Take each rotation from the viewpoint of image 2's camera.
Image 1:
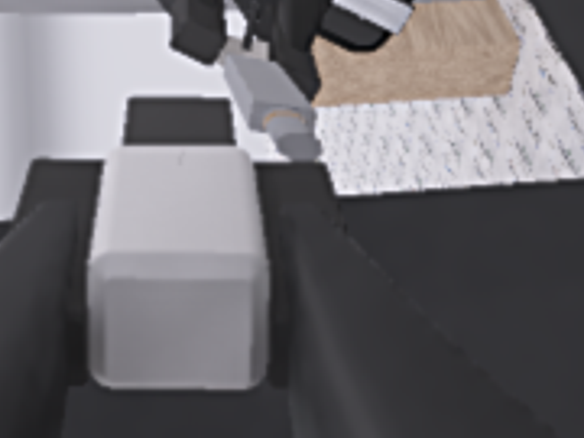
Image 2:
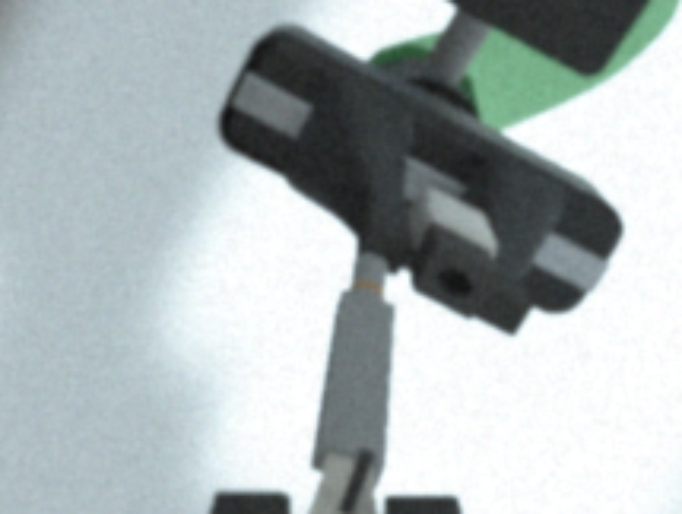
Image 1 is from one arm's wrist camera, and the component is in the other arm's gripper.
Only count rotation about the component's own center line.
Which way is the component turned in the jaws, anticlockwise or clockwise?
clockwise

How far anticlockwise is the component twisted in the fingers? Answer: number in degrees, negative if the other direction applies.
-15
